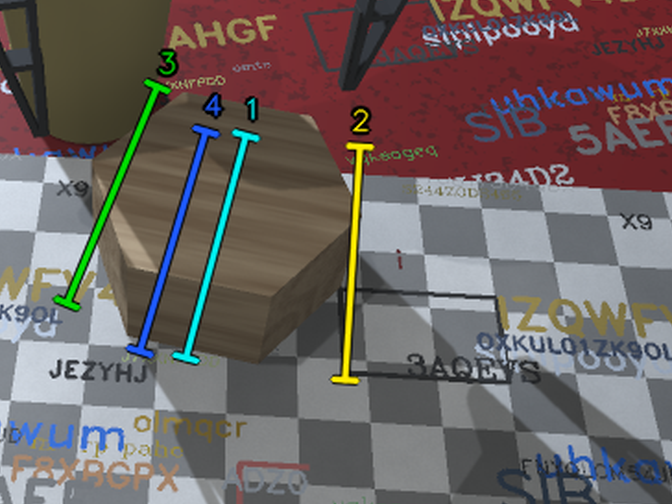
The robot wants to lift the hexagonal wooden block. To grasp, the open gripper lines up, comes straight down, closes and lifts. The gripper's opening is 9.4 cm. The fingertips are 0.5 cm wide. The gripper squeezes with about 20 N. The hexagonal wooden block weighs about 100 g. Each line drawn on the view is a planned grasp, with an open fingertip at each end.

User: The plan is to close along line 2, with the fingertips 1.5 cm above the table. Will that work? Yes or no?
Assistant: No
